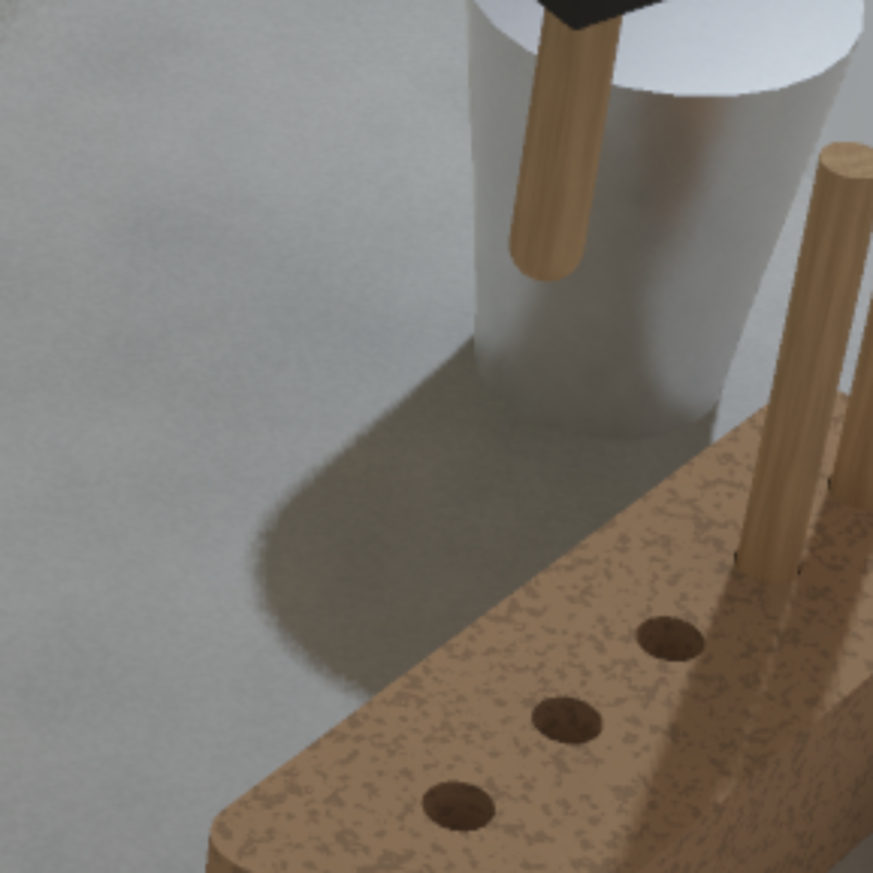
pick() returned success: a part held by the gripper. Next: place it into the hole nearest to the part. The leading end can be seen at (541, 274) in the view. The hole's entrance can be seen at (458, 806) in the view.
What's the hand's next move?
It's lined up and straight, so guide it straight in.
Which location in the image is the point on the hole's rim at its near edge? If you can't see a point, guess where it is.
(454, 830)
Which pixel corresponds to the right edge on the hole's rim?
(495, 812)
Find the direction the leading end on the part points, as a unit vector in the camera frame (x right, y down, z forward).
[-0.06, 0.80, 0.60]
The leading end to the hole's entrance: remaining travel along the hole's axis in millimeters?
49 mm
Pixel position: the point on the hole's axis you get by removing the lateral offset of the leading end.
(544, 273)
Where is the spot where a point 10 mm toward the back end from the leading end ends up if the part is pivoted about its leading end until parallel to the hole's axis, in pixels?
(561, 150)
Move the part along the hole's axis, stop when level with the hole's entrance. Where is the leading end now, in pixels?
(456, 807)
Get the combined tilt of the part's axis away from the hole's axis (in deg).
0
